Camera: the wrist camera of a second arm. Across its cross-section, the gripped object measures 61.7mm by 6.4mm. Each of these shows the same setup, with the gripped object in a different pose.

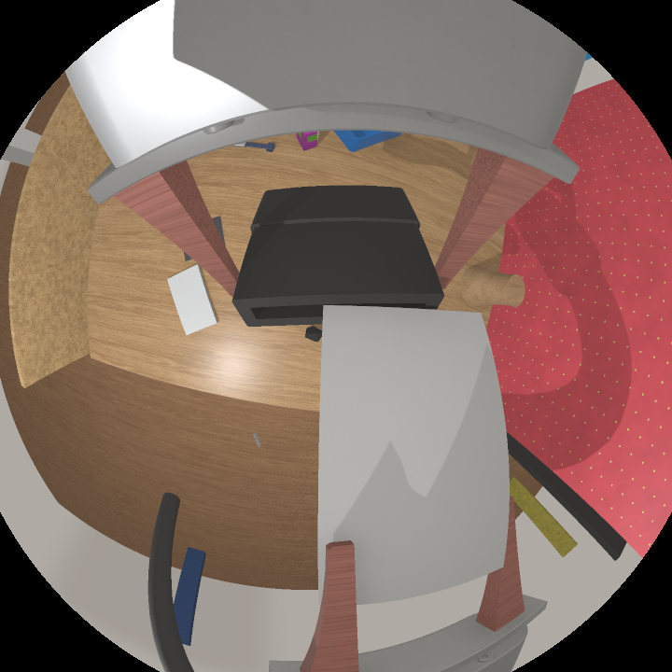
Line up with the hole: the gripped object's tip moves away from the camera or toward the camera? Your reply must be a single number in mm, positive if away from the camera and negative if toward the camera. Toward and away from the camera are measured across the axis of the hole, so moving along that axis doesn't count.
-5.5
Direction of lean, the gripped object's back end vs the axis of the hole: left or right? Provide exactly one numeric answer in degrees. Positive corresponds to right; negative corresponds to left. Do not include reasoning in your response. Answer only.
-2.1

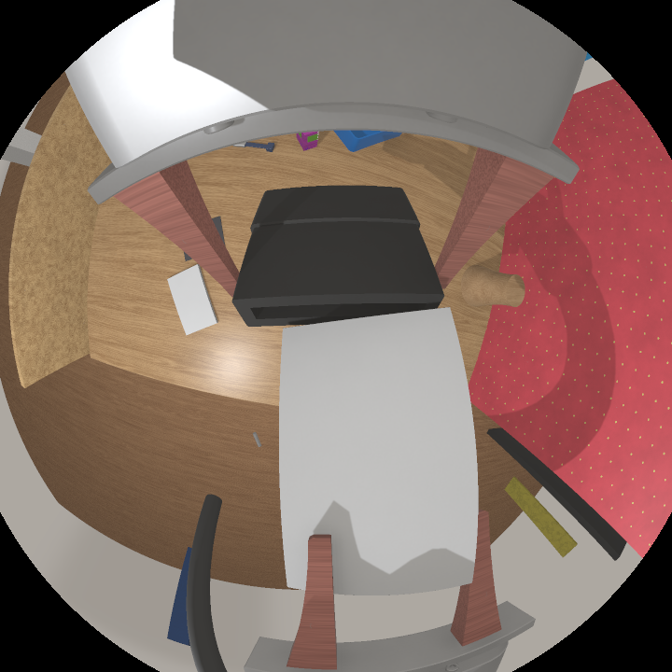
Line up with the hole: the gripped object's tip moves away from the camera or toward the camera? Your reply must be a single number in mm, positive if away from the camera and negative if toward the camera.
-3.9
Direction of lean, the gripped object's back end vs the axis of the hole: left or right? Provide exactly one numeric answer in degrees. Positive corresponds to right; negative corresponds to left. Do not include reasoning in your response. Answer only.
0.0

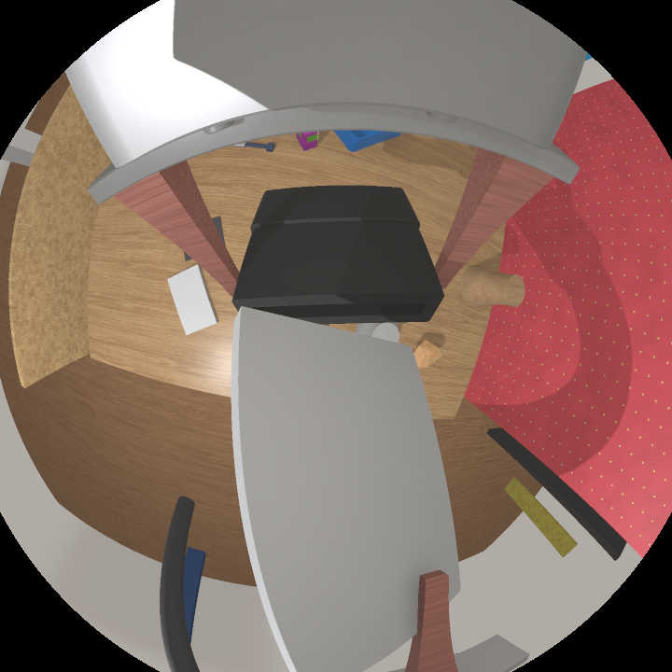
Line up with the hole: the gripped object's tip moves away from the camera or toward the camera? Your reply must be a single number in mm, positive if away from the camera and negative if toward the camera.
8.1
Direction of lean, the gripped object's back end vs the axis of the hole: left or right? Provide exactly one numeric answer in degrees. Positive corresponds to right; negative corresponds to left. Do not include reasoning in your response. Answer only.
7.5

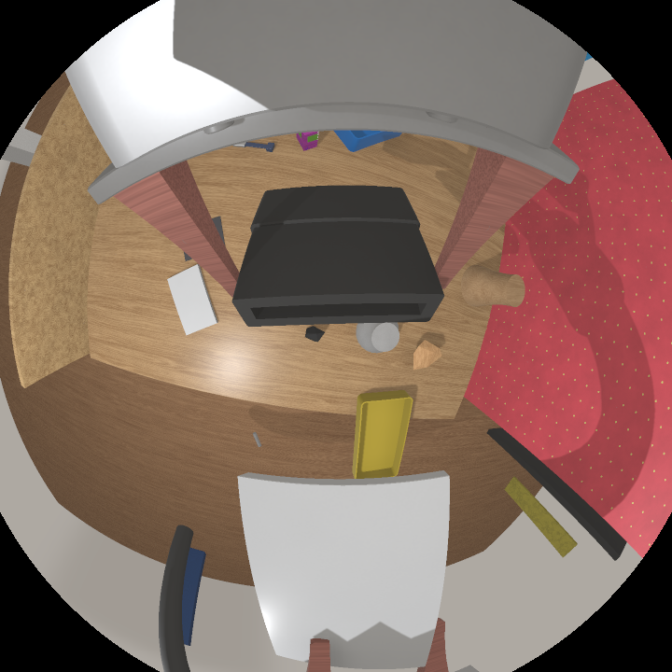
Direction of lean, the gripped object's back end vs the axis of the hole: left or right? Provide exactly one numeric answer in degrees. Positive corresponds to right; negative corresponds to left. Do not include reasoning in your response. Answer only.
1.3

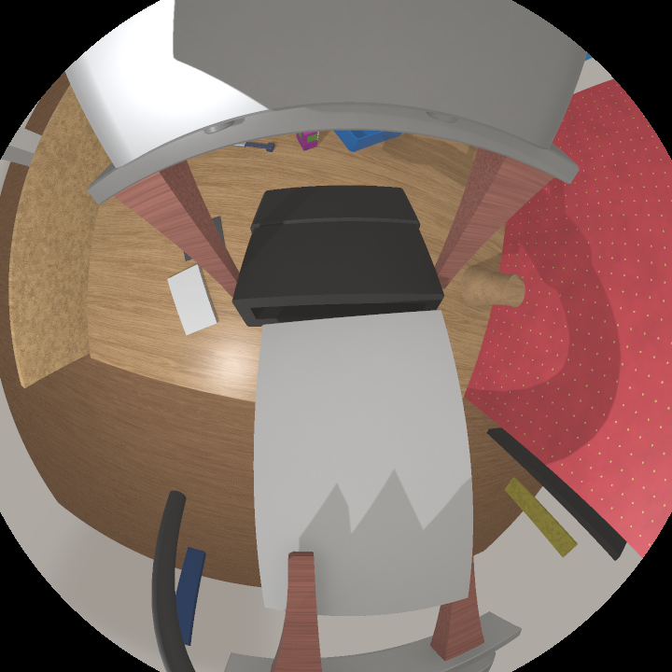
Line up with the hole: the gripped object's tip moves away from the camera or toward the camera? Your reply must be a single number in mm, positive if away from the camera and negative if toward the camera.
0.8
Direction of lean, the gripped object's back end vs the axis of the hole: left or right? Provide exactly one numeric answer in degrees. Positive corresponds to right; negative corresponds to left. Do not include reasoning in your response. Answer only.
0.5

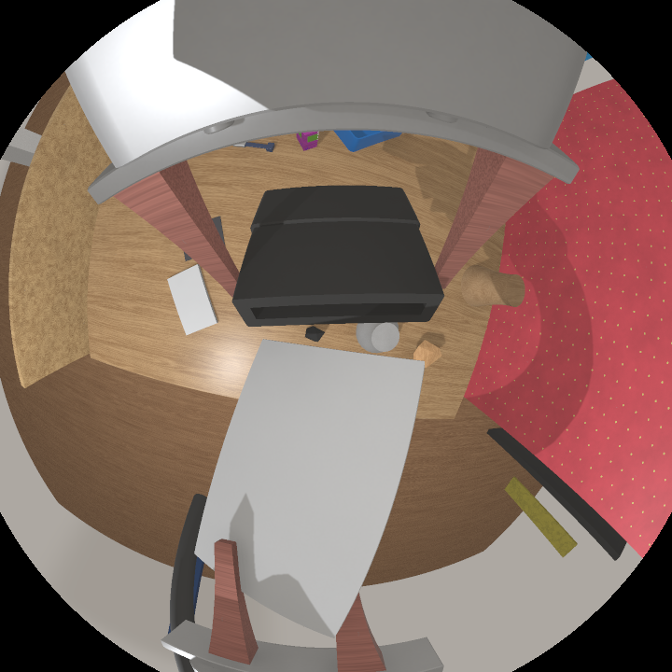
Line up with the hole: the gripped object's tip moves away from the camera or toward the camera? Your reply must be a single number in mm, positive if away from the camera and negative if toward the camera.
-5.6
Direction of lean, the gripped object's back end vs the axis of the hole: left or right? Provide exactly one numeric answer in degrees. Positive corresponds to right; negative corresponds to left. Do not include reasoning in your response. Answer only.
-17.8

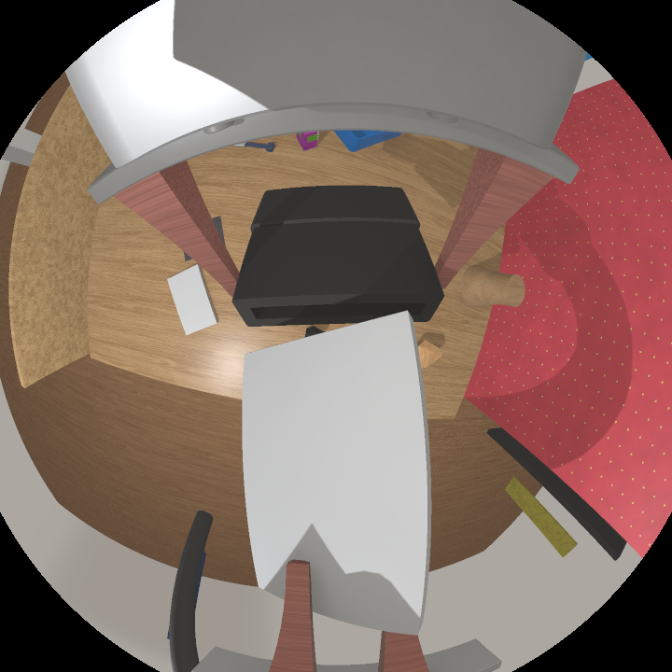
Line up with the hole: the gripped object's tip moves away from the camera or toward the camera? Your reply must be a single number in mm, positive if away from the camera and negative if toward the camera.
2.8
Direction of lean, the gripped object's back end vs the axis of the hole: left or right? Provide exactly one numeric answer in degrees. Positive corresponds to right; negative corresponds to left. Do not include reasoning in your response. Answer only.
1.3

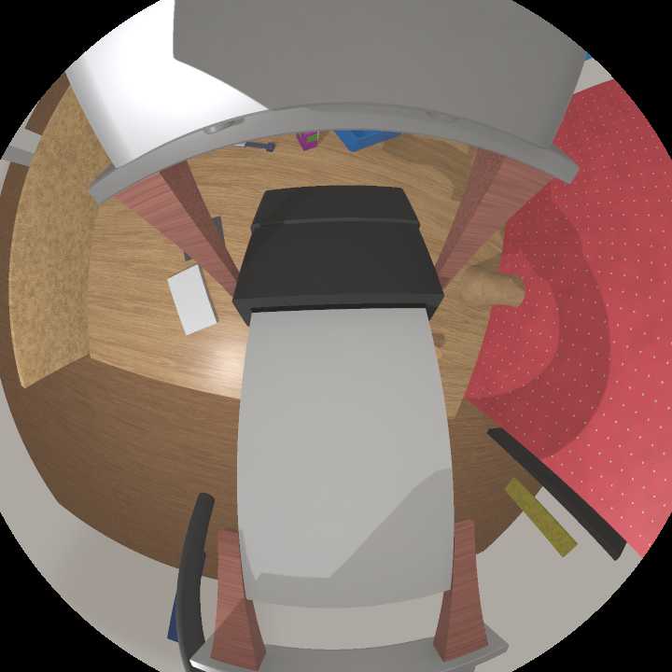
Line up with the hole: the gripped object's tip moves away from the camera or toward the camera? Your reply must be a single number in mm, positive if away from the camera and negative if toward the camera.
0.0
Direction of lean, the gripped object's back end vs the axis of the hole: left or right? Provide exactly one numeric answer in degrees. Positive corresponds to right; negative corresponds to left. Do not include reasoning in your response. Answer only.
0.0
